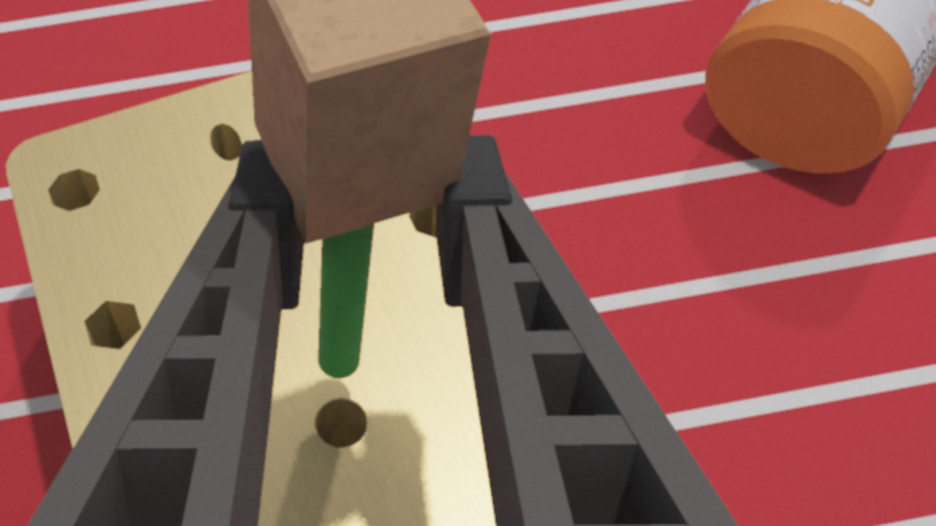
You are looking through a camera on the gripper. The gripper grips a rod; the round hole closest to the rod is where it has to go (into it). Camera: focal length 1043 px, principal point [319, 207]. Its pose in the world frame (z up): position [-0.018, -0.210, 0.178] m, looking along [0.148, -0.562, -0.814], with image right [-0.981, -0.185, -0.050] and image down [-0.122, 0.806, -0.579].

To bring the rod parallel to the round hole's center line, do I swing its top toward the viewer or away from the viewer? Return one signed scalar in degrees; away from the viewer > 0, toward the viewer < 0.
1

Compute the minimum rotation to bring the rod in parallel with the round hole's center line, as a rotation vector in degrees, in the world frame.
[0, 4, 0]

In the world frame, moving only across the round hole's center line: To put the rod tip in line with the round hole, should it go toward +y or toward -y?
+y

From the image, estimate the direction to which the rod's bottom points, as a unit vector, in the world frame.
[0.07, 0.00, -1.00]

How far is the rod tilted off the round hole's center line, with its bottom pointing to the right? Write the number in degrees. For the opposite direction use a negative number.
-4

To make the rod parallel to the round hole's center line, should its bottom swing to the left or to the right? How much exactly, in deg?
4° right

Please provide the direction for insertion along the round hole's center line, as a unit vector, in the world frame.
[0.00, 0.00, -1.00]

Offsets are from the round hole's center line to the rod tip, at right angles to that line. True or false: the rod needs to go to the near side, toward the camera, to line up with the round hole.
True

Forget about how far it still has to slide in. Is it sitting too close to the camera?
No

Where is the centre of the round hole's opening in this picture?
[341, 422]

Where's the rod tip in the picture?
[338, 361]

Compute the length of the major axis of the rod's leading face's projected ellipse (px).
32

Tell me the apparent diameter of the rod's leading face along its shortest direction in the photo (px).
29

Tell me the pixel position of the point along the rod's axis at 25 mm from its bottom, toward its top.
[344, 275]

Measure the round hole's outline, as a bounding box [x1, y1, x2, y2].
[315, 398, 366, 446]

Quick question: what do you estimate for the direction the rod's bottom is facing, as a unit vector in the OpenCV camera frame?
[-0.02, 0.57, 0.82]

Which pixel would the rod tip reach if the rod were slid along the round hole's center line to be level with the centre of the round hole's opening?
[340, 387]

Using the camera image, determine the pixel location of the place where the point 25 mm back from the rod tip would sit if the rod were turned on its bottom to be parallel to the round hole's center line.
[331, 274]
